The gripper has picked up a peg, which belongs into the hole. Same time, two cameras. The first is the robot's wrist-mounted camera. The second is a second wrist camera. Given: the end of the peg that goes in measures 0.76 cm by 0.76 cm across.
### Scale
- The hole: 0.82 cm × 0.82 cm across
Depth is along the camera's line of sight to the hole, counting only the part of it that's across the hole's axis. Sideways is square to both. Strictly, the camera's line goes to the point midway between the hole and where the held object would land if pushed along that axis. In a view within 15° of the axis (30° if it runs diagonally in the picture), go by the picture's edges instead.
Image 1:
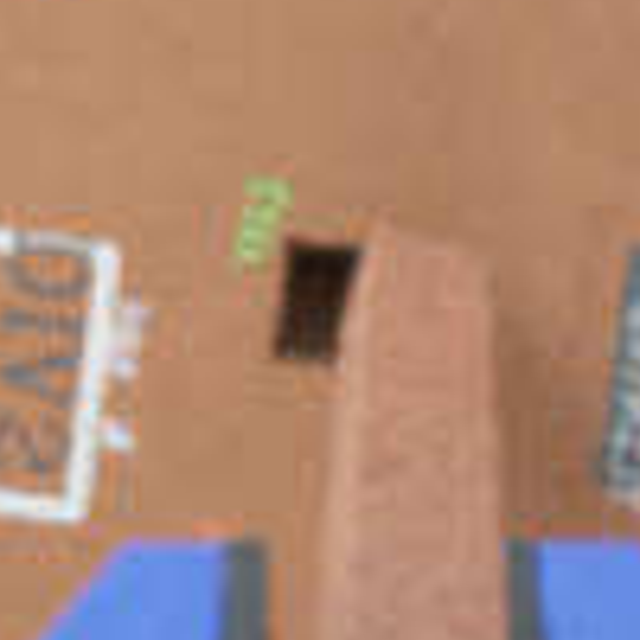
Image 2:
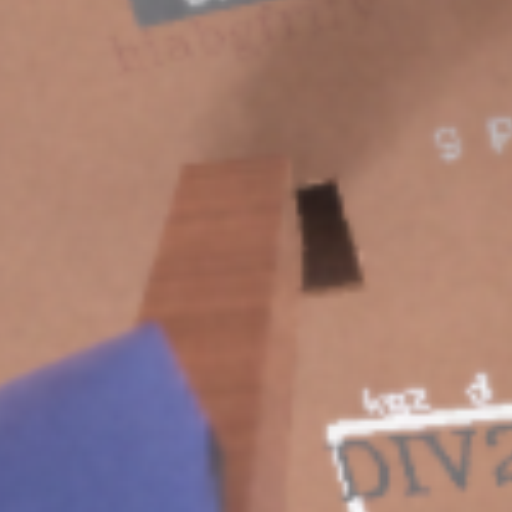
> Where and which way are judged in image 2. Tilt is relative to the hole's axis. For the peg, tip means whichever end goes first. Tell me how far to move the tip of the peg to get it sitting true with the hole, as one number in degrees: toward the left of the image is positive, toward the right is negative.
-8.5°
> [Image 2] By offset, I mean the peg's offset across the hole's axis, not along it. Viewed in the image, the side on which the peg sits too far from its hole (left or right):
Left
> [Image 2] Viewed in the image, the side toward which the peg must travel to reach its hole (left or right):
Right
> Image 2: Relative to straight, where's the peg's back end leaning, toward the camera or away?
It's leaning toward the camera.
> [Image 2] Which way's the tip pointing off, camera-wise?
Away from the camera.
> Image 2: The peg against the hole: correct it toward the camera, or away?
away
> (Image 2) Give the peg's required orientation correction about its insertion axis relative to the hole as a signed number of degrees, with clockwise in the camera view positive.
-7.9°
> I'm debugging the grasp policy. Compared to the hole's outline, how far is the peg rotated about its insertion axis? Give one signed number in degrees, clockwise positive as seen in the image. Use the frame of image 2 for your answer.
7.9°
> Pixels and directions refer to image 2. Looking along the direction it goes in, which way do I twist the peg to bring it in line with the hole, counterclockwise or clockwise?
Twist it 7.9° counterclockwise.
